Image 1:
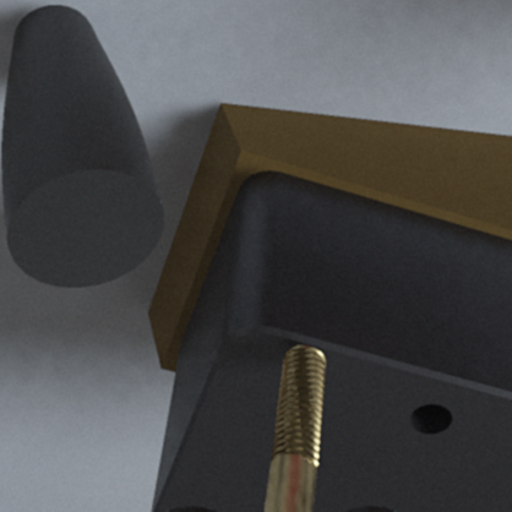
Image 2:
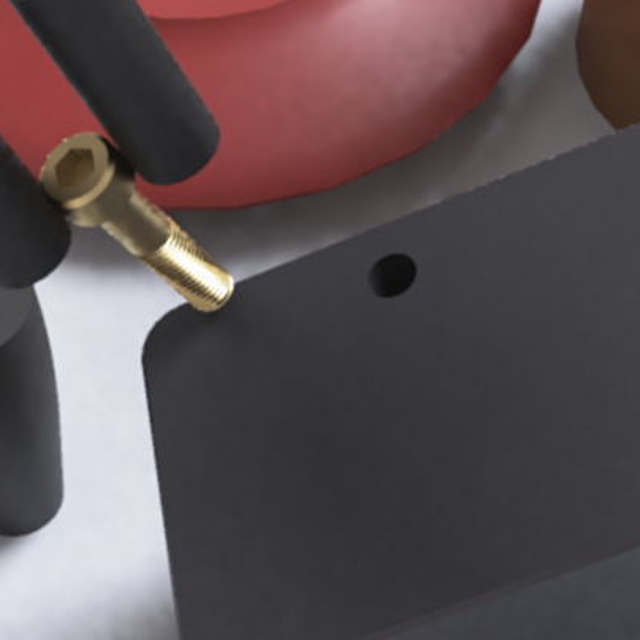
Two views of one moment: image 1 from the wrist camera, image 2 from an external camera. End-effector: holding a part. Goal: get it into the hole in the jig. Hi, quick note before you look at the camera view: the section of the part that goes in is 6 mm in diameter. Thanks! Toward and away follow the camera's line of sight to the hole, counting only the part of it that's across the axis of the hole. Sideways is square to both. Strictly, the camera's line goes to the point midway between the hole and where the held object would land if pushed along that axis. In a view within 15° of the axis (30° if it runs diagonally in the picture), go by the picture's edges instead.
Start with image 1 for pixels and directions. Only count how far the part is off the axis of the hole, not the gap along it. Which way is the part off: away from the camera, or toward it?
toward
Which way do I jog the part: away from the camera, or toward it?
away
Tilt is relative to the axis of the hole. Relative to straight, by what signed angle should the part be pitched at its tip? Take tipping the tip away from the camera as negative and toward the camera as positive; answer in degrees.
-5°
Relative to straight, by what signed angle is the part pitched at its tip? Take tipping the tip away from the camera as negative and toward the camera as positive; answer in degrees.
+5°
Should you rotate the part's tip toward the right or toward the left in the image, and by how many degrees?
Toward the left, 5°
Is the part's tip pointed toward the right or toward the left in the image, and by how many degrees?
Toward the right, 5°
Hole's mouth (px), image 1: [431, 419]
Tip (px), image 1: [305, 358]
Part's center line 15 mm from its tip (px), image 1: [294, 456]
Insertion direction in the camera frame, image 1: [0.02, -0.43, 0.90]
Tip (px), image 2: [212, 290]
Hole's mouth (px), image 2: [392, 275]
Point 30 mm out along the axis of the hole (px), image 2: [297, 131]
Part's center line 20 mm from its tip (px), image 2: [134, 221]
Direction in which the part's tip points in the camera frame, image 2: [0.36, 0.45, 0.82]
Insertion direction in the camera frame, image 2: [0.34, 0.56, 0.76]
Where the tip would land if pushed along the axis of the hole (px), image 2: [218, 297]
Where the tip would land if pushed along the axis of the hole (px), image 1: [305, 349]
